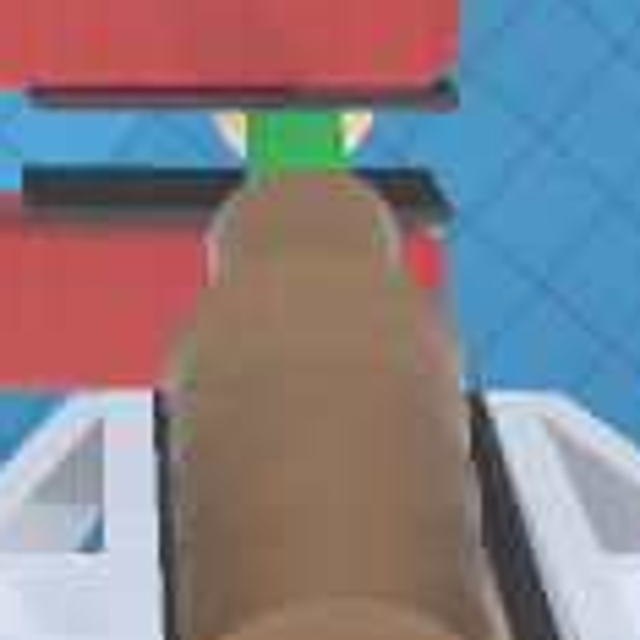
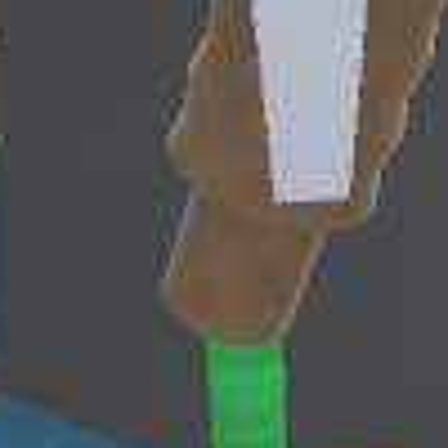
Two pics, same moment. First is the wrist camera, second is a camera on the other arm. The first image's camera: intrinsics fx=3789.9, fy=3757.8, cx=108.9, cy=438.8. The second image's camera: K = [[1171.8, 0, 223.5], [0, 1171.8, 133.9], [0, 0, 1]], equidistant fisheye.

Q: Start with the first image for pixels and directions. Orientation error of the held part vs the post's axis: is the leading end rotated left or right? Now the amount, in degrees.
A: Left, 1 degree

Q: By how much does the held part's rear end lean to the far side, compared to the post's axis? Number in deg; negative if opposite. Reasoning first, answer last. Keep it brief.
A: Leading end at (302, 240)
30 mm back along its center line: (329, 605)
If it were straight, that would be at (309, 417)
The difference has a component of 199.6 px to the far side
At about 20.62 px/mm, that's 199.6 / 20.62 = 9.7 mm
Its rear end leans asin(9.7 / 30) = 19° that way, so its leading end points to the near side
Answer: 19

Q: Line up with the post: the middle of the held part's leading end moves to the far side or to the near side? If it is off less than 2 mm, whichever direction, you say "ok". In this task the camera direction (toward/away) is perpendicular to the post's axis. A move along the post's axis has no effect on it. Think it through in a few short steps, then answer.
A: The first image: leading end at (302, 240), post at (298, 245)
The second image: leading end at (225, 307), post at (244, 345)
Let g be the gap along the axis, d the offset away from the first image's camera, and s the offset to the right in the first image
s ≈ 0.2 mm
In the first image it looks -0.2 mm out along the axis: 0.27 g + 0.96 d = -0.2
In the second image it looks 2.9 mm out along the axis: 0.78 g + 0.04 d + 0.63 s = 2.9
Solving: g = 3.6 mm, d = -1.2 mm
Answer: ok
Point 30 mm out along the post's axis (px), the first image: (304, 419)
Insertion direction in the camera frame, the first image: [0.04, -0.32, 0.95]
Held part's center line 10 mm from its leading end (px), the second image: (264, 193)
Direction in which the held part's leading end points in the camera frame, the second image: [-0.27, 0.87, 0.42]
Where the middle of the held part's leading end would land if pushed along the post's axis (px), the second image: (227, 345)
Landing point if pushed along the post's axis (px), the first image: (302, 222)
